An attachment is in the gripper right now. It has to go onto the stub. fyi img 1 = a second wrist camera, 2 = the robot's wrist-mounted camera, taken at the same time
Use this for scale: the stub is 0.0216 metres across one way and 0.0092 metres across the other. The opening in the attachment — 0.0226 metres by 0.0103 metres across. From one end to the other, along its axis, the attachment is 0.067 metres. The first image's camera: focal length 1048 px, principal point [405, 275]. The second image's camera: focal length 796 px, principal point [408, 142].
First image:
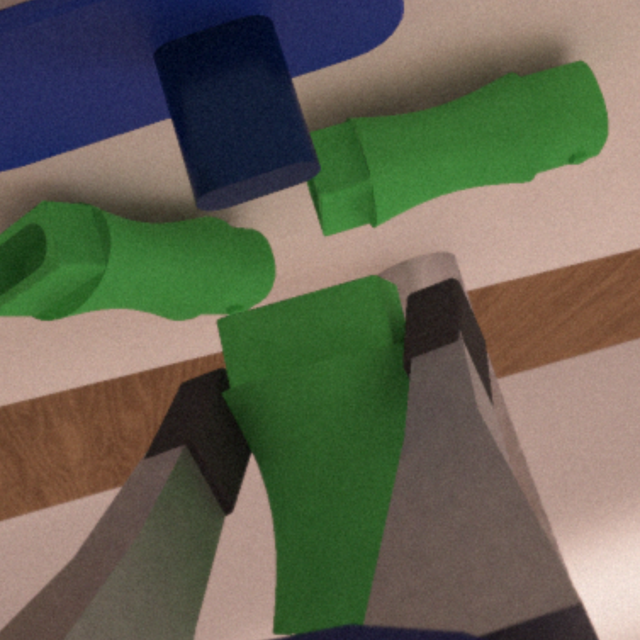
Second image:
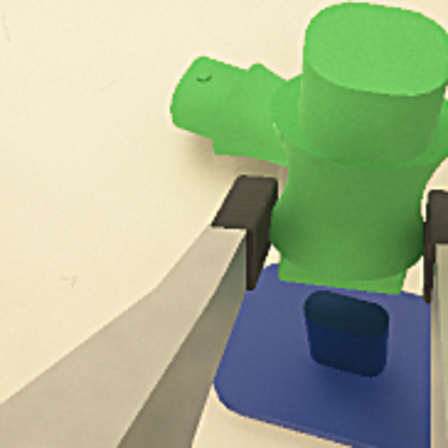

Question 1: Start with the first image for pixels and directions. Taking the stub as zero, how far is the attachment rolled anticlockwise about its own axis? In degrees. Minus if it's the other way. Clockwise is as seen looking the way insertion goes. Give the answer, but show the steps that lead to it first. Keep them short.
Across its leading end, its midline runs from [231, 322] to [387, 278]
Matched to the stub, that would run from [226, 321] to [389, 281]
So it's rolled about 11° anticlockwise
So: 11
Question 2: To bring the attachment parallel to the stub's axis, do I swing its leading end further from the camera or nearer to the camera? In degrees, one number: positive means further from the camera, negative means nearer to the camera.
6
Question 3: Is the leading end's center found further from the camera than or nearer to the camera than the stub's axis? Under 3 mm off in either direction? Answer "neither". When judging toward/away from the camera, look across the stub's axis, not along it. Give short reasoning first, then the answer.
The first image: leading end at [308, 301], stub at [258, 186]
The second image: leading end at [343, 258], stub at [346, 313]
Let g be the gap along the axis, d the offset away from the first image's camera, and s the offset to the right in the first image
s ≈ 2.1 mm
In the first image it looks 20.3 mm out along the axis: 0.93 g + 0.38 d = 20.3
In the second image it looks 12.3 mm out along the axis: 0.39 g + 0.84 d + 0.37 s = 12.3
Solving: g = 20.0 mm, d = 4.4 mm
So: Further
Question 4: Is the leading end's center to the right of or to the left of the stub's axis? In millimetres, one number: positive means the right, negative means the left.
2.1
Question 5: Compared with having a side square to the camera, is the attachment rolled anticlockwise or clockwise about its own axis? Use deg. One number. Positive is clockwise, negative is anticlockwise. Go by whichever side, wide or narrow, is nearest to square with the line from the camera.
-16
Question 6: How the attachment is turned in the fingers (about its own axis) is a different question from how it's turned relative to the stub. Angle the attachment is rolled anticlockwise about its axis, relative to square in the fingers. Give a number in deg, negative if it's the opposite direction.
0
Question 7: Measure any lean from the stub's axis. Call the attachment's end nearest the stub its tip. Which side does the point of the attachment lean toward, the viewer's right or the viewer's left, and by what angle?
The viewer's right, 4°
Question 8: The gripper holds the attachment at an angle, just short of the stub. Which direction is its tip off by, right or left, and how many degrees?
Right, 4 degrees
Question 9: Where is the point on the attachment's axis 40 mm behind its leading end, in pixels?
[364, 543]
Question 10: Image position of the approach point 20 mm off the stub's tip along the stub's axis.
[293, 297]
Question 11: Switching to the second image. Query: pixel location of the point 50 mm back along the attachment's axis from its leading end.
[367, 115]
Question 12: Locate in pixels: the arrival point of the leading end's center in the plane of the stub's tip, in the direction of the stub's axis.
[344, 295]
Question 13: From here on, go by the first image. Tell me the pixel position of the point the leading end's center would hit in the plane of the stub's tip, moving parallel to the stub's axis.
[274, 192]
